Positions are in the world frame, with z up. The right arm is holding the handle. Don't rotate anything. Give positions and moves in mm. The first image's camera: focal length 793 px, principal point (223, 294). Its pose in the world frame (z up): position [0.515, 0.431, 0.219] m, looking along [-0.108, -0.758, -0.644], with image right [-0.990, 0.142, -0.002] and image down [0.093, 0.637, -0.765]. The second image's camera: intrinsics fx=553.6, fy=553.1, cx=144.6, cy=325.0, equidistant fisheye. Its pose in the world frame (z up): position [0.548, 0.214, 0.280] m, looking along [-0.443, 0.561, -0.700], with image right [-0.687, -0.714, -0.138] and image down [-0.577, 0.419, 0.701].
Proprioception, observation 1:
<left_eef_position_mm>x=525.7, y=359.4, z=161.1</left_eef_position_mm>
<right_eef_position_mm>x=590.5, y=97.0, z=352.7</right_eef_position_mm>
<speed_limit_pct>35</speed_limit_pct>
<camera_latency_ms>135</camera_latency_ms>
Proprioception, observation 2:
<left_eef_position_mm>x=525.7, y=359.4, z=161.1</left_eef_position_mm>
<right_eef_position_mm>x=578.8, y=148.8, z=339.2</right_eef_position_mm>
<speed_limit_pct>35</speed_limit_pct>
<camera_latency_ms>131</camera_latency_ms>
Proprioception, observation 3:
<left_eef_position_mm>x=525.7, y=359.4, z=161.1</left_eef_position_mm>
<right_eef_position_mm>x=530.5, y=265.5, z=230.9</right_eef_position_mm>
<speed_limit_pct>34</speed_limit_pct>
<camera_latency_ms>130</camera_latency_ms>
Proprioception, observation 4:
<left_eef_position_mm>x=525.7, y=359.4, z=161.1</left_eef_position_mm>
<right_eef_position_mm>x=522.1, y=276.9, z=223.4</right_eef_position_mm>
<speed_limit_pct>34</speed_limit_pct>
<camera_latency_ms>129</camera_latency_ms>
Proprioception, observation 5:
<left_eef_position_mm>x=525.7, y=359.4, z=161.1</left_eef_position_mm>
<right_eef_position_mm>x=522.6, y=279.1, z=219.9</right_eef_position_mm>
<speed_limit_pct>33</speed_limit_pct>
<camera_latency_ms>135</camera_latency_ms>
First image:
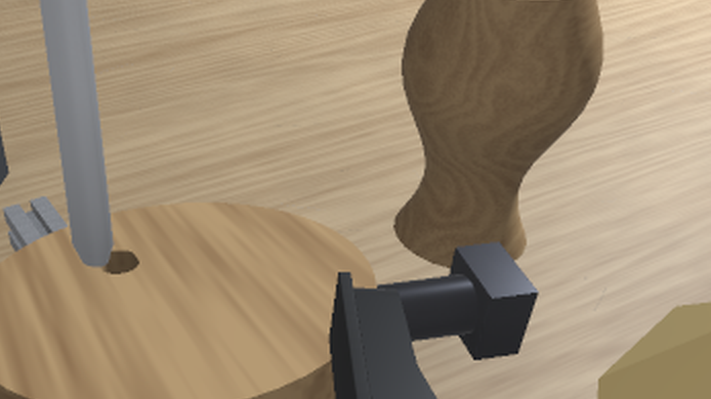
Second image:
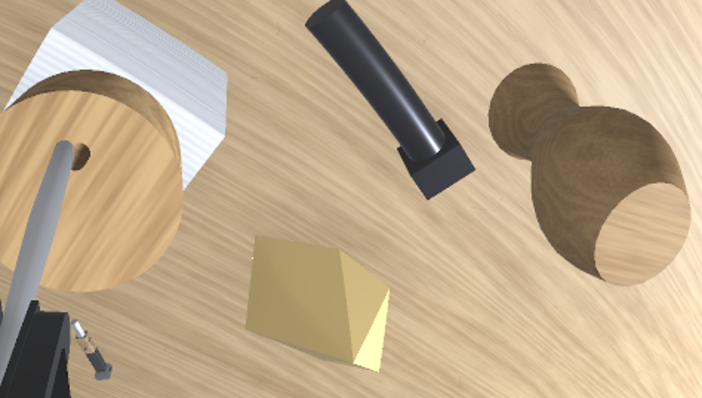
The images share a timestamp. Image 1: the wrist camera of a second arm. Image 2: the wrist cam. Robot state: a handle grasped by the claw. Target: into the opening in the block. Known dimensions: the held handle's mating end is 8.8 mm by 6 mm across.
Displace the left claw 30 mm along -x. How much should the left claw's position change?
x=-30.0, y=0.0, z=0.0
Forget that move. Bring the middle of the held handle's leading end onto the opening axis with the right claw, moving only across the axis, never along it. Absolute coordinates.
x=518.2, y=278.5, z=220.0
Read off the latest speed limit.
33%
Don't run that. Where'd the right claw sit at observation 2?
x=578.8, y=148.8, z=339.2
